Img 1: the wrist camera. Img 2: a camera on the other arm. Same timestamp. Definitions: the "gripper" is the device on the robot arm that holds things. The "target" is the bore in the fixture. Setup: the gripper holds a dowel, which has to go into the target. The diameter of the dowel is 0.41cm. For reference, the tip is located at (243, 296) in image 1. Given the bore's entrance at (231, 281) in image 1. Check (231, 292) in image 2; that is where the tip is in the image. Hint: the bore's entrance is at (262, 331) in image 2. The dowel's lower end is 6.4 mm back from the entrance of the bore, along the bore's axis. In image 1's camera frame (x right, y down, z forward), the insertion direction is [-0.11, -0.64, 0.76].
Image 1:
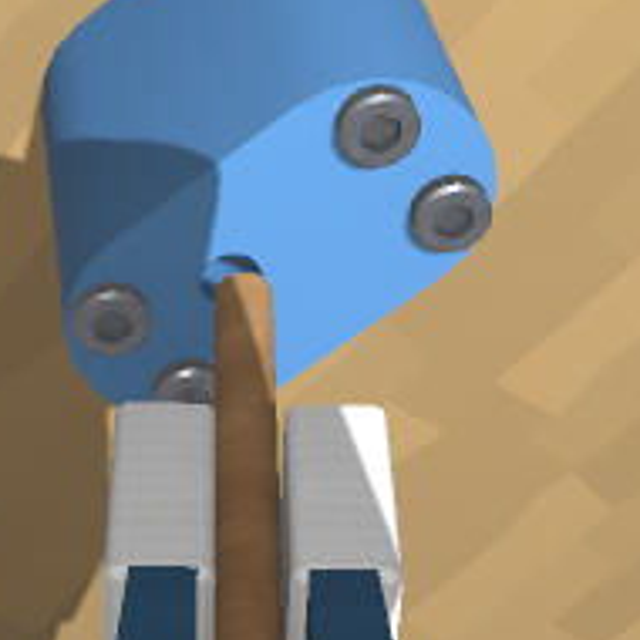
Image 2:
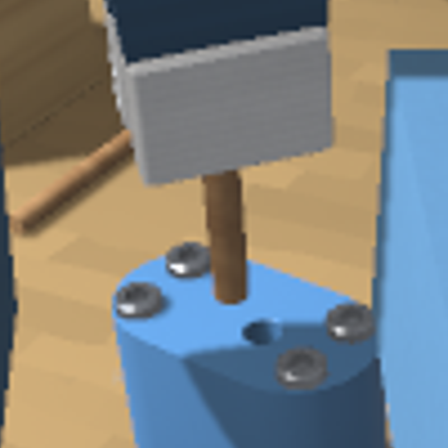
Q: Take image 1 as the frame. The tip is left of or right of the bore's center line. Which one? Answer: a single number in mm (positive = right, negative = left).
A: 0.6
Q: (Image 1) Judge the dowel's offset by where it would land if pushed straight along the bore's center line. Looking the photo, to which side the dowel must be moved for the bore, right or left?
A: Left
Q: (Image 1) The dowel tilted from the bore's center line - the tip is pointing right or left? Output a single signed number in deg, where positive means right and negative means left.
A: 7.3
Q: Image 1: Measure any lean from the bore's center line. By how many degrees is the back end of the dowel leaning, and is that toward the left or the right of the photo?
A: 7.3°, toward the left.
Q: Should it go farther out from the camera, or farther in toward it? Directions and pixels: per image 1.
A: Farther out from the camera, 3.0 mm.
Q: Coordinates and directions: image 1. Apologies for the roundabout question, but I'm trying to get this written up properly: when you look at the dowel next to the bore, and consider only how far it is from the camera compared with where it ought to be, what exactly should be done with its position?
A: Move it farther from the camera
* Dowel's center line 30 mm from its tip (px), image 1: (247, 593)
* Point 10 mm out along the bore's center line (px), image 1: (249, 361)
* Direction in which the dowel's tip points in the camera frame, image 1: [0.02, -0.65, 0.76]
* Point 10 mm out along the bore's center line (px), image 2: (255, 261)
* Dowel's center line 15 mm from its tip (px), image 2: (222, 191)
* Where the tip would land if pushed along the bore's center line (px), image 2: (237, 337)
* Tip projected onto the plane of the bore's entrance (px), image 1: (232, 246)
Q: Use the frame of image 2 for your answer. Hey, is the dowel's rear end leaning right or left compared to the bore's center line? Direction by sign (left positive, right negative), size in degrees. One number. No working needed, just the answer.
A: -1.5
